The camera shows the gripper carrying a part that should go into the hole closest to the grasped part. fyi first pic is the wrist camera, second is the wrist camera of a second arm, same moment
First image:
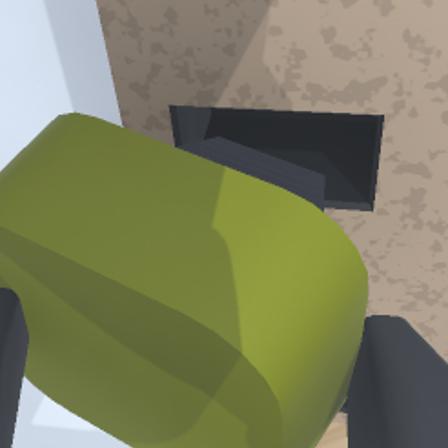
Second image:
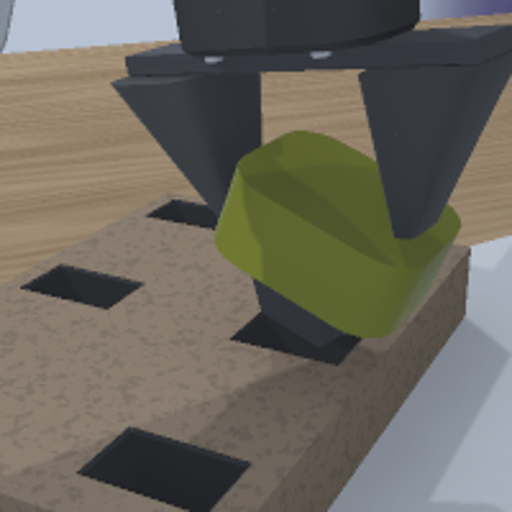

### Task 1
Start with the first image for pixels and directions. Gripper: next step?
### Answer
Swing the part's tail end 21 degrees to the right and 4 degrees nearer to the camera, pivoting on its leading end. Then slide it straight in.

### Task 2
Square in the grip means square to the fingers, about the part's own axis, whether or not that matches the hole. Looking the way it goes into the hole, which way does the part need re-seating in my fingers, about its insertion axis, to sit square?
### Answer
Clockwise

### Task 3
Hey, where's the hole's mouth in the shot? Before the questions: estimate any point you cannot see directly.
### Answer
(274, 160)

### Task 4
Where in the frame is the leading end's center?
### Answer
(270, 180)

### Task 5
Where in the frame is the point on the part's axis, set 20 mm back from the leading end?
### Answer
(208, 257)

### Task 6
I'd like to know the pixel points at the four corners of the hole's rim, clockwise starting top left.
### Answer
(174, 109), (377, 119), (368, 207), (187, 194)

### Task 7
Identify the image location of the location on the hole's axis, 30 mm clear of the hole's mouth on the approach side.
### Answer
(243, 291)

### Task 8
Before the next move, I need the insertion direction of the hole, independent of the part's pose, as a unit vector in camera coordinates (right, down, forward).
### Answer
[0.24, -0.82, 0.51]

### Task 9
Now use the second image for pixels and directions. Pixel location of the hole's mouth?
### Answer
(298, 336)

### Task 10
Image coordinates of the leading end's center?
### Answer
(298, 321)

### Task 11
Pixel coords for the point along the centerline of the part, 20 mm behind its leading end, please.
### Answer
(320, 269)

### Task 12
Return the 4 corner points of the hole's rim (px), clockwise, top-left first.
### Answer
(233, 338), (264, 311), (363, 333), (336, 363)

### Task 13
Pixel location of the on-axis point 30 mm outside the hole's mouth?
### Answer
(298, 244)

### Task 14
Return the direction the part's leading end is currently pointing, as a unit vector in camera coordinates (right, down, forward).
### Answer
[-0.32, 0.78, 0.54]

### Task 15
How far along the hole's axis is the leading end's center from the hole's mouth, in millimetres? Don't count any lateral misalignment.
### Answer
4.8 mm

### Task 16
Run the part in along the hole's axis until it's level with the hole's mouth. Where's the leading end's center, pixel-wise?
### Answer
(298, 335)

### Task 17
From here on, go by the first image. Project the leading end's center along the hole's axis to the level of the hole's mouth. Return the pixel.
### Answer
(274, 161)
